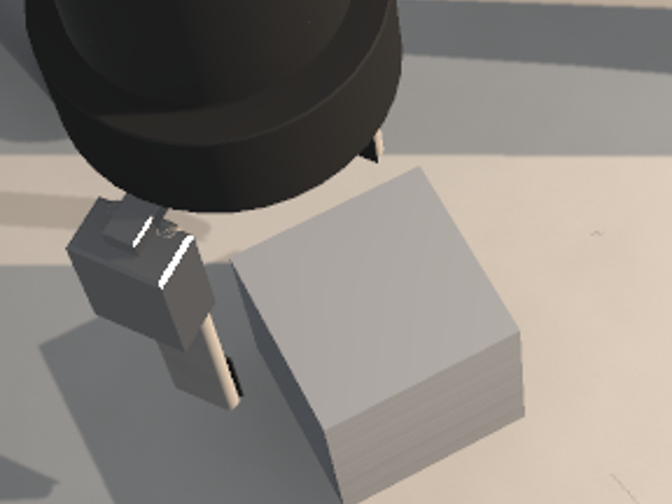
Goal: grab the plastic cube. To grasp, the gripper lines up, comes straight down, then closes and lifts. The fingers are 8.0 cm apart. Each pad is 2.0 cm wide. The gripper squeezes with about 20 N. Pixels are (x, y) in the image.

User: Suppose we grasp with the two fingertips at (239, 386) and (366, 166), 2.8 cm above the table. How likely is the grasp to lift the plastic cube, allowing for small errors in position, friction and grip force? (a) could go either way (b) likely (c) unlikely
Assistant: c
